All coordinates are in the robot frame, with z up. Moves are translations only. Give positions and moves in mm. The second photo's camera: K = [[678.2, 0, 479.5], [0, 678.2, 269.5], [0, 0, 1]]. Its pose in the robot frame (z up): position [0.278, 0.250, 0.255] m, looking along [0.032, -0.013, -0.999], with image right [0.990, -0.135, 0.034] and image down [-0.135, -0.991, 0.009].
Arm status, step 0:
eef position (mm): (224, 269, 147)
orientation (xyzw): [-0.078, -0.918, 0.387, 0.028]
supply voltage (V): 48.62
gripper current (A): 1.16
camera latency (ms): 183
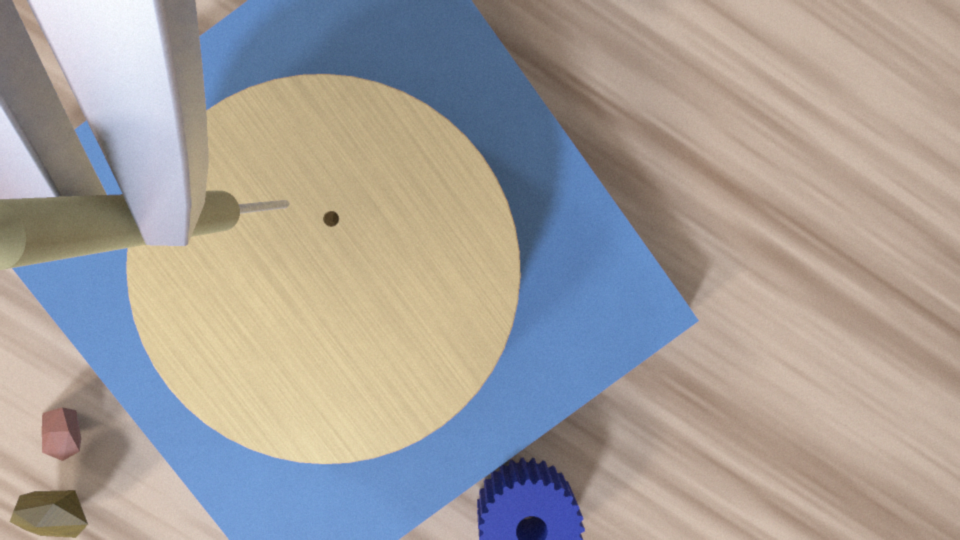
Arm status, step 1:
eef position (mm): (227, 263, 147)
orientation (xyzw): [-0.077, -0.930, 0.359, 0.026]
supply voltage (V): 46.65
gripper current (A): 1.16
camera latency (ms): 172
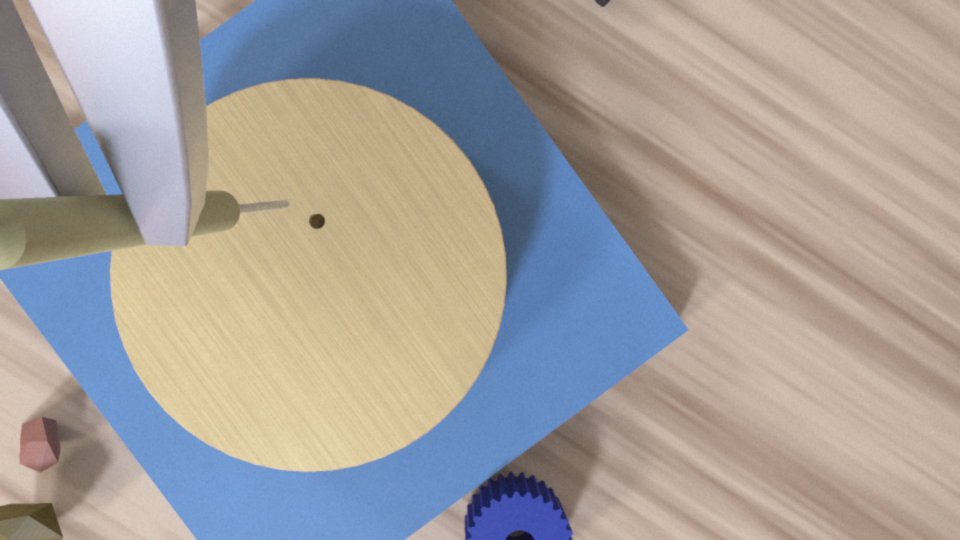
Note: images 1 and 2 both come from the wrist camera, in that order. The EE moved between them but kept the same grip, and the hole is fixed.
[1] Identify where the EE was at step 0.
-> (224, 269, 147)

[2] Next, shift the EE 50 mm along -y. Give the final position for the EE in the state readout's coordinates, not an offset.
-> (227, 213, 147)

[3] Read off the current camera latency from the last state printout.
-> 172 ms
